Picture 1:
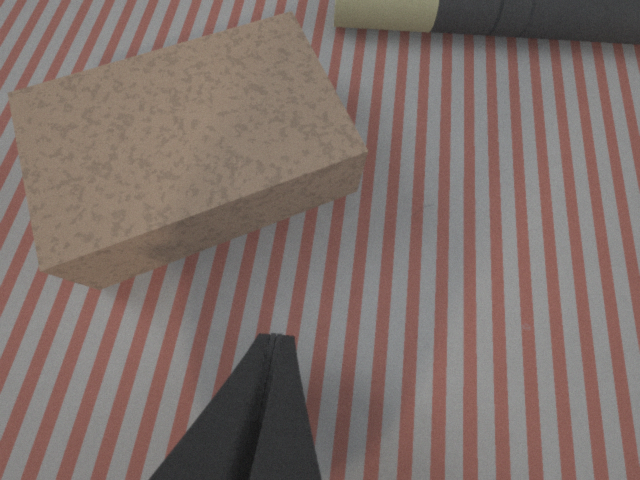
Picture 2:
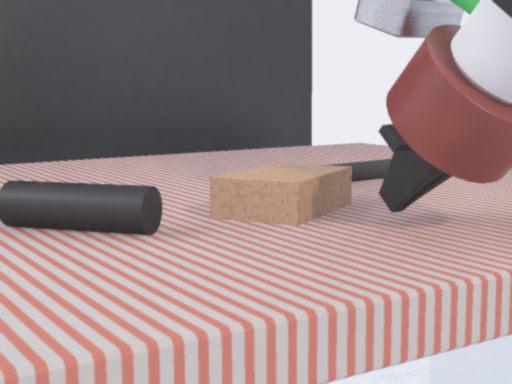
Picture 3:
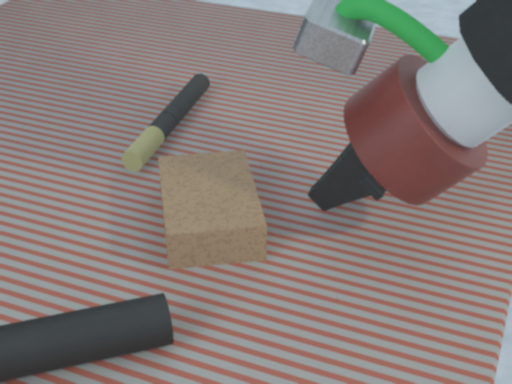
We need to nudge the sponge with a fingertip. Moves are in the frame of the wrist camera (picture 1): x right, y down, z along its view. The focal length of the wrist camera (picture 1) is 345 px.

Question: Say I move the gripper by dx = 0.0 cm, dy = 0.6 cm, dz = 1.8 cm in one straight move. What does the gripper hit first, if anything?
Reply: The table

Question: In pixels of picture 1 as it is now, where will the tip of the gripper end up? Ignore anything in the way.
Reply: [282, 355]

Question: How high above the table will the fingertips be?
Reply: -1.0 cm
